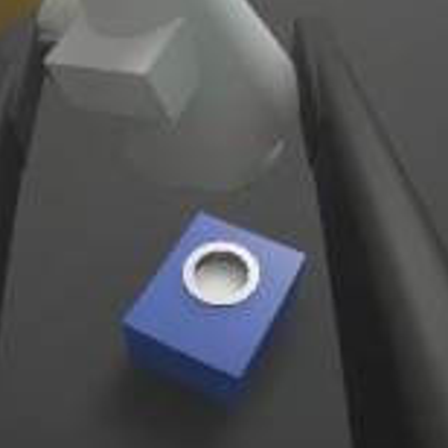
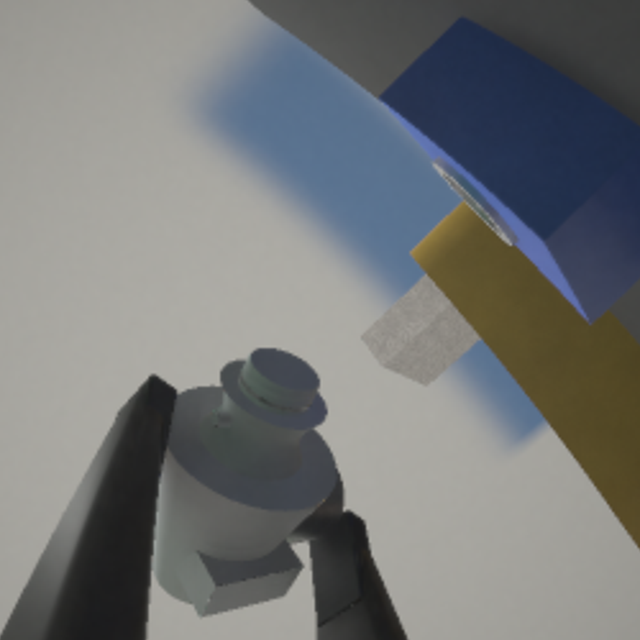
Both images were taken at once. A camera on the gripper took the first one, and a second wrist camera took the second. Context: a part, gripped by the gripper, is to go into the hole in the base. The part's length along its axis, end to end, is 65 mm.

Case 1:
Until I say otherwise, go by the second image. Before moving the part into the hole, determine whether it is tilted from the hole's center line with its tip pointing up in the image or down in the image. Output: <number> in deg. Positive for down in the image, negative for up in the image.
-19.1
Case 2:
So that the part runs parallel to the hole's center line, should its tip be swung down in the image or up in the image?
Down
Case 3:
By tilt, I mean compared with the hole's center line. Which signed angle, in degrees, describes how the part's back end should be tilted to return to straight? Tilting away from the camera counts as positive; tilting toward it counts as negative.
-9.2°
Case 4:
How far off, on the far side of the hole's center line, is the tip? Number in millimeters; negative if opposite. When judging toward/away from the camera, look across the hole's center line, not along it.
-1.6
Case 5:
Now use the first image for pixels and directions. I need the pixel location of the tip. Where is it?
x=239, y=164
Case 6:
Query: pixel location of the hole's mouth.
x=221, y=272
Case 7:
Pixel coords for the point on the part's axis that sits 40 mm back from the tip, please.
x=174, y=39
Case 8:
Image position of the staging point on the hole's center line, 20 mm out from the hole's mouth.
x=223, y=233
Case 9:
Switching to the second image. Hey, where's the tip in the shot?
x=285, y=368
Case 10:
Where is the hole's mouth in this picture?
x=472, y=204
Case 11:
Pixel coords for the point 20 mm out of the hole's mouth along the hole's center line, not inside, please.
x=396, y=276
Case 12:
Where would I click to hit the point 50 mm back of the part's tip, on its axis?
x=209, y=534
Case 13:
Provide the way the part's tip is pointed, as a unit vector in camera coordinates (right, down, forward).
[0.35, -0.80, -0.49]
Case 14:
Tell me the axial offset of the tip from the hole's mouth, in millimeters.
48.3 mm
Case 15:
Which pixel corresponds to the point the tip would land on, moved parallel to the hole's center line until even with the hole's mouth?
x=464, y=195
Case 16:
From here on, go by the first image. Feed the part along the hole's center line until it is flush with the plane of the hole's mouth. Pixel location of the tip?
x=230, y=274
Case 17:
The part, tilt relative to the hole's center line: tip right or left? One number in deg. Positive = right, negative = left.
21.0
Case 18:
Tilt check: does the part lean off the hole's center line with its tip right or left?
Right
